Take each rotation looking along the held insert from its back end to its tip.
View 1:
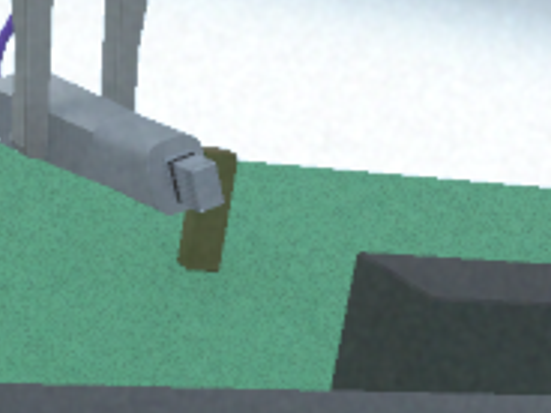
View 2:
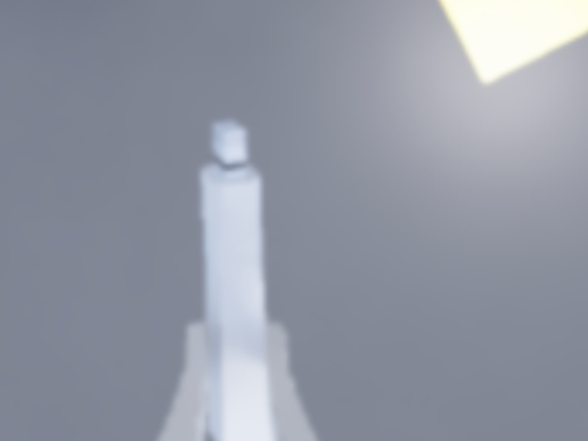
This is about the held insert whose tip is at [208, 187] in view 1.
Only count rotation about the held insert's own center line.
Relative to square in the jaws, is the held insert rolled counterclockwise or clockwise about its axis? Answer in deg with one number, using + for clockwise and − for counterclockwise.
18
